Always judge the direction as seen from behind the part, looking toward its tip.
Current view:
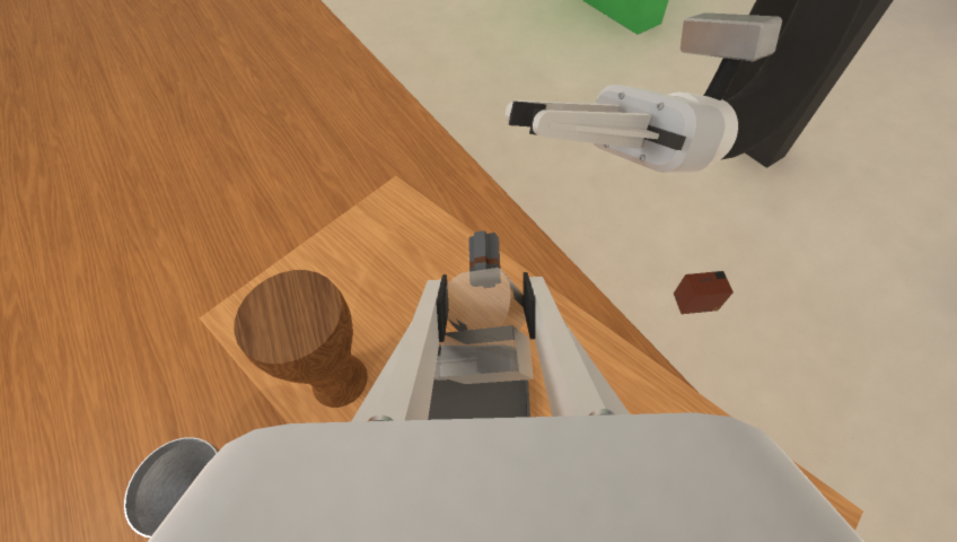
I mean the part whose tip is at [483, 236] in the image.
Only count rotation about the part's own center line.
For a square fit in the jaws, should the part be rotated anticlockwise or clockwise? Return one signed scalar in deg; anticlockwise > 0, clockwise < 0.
-19
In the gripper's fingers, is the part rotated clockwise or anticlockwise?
anticlockwise
